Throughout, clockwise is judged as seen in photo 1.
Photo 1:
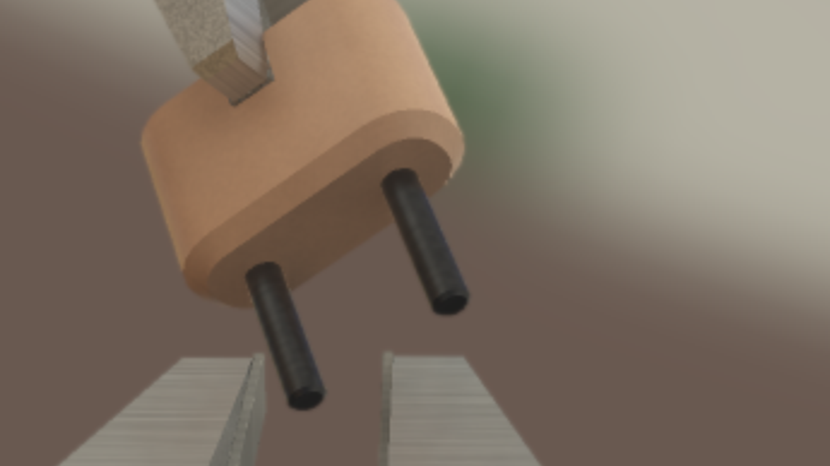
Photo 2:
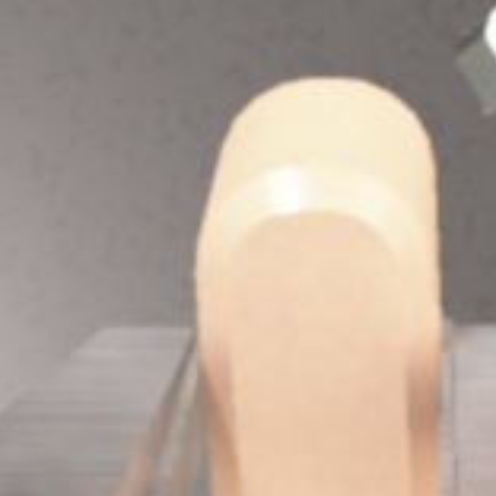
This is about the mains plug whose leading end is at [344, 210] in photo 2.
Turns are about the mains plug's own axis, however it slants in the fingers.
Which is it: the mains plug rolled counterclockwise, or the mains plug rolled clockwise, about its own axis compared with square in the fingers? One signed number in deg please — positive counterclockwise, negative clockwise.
-2
